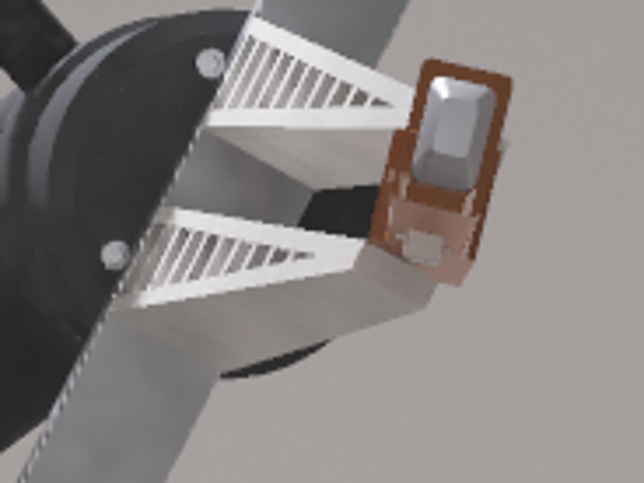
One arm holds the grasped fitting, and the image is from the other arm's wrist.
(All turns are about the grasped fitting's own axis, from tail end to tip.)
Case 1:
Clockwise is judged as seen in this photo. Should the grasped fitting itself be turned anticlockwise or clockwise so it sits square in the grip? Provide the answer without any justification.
clockwise

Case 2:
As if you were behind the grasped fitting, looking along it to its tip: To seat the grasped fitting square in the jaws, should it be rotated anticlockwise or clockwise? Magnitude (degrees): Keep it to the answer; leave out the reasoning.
14 degrees anticlockwise

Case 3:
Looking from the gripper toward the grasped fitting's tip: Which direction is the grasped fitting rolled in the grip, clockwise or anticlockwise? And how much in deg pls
14 degrees clockwise

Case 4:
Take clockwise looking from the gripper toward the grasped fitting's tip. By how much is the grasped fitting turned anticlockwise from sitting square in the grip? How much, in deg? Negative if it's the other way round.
-14
